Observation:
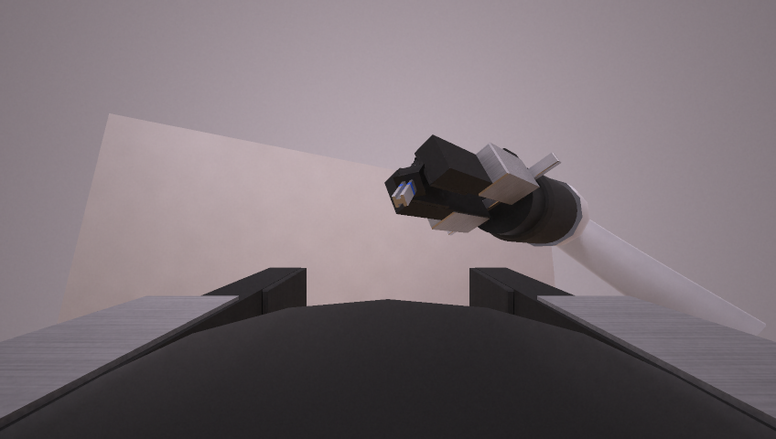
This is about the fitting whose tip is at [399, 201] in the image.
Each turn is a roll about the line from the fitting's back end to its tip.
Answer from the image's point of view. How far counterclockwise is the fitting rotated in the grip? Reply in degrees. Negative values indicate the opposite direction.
-29
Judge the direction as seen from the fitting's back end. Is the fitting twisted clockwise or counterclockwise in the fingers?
counterclockwise
